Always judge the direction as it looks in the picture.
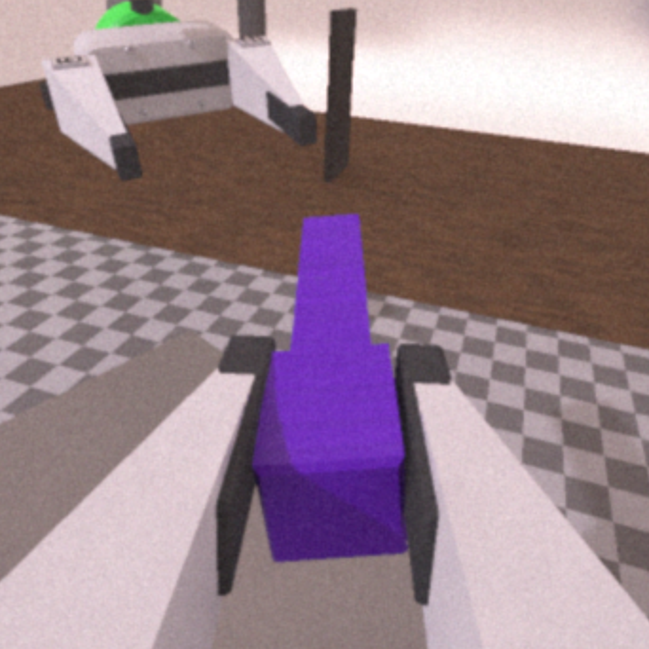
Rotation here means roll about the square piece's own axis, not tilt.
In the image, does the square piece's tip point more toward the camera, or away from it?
away
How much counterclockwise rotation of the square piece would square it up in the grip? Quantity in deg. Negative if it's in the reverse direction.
-7.1
